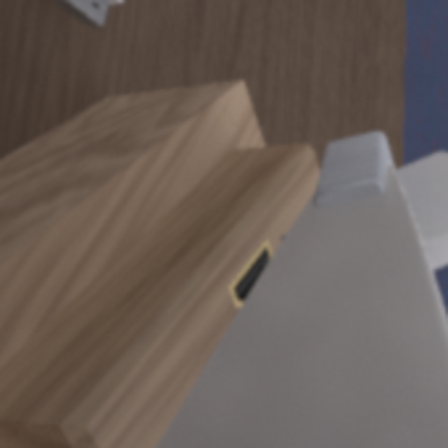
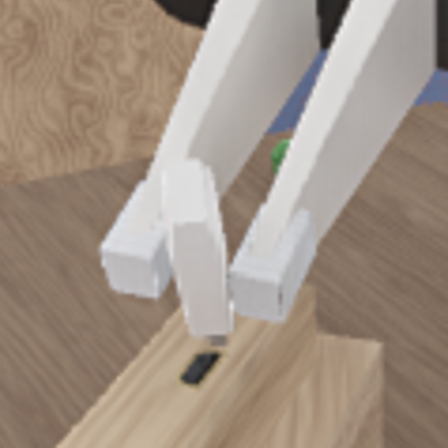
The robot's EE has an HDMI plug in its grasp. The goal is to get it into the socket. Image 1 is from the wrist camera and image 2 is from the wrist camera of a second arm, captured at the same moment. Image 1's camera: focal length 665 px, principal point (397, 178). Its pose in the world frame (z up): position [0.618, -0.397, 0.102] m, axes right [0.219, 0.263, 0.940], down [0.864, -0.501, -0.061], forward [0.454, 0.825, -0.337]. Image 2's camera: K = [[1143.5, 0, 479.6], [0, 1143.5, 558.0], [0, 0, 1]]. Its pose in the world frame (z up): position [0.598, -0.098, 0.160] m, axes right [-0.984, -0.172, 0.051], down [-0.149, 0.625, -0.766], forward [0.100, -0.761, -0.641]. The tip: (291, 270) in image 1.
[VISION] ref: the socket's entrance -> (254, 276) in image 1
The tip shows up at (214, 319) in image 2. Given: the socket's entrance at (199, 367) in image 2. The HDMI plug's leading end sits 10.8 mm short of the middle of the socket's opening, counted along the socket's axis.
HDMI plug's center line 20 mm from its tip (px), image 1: (388, 229)
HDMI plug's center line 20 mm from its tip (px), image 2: (201, 262)
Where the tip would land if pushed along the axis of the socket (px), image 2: (219, 363)
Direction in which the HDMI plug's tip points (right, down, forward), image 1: [-0.92, 0.39, -0.02]
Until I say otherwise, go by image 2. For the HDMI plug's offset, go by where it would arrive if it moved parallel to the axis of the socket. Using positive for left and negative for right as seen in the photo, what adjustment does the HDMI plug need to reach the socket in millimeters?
+4.2 mm
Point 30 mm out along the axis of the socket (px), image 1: (394, 274)
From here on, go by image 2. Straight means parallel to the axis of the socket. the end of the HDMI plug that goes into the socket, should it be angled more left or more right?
left
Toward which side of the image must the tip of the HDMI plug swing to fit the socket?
Left
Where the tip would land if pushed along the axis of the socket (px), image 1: (242, 271)
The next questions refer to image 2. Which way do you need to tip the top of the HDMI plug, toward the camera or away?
away
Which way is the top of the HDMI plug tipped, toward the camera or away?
toward
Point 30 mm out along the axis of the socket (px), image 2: (183, 238)
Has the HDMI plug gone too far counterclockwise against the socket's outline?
Yes
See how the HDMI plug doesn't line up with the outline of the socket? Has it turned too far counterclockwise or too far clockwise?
counterclockwise
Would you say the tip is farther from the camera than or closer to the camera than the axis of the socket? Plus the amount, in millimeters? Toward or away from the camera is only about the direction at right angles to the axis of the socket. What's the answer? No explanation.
1.2 mm farther
